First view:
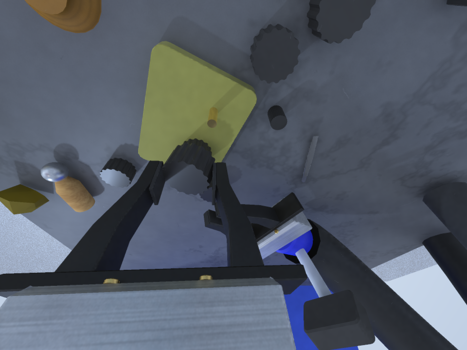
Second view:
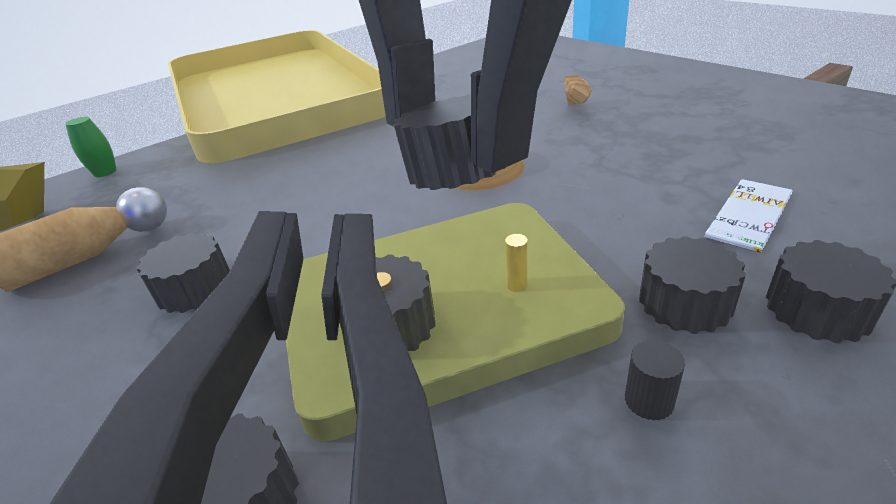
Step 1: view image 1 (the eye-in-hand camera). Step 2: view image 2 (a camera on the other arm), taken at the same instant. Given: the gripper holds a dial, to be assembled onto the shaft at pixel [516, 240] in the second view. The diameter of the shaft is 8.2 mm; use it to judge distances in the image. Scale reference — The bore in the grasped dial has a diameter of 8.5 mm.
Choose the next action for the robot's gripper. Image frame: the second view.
Swing the dial's back end 7° to the right and 8° toward the viewer, pivoting on its leading end. Shift the dial 19.0 mm to the right and 1.7 mm away from the viewer. Then slide it straight on.
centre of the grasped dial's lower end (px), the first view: (194, 161)
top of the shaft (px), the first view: (212, 123)
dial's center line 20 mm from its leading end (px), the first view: (185, 179)
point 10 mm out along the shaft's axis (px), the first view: (211, 130)
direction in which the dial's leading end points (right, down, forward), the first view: [0.17, -0.70, 0.69]
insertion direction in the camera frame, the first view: [-0.01, -0.72, 0.69]
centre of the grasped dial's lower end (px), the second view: (459, 168)
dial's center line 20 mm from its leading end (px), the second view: (446, 110)
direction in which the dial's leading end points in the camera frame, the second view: [0.22, 0.86, 0.46]
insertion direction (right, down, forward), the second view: [0.10, 0.80, 0.59]
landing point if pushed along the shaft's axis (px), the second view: (466, 245)
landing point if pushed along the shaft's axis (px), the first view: (199, 137)

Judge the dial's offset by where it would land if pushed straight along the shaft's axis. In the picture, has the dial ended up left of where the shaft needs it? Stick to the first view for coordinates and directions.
Yes
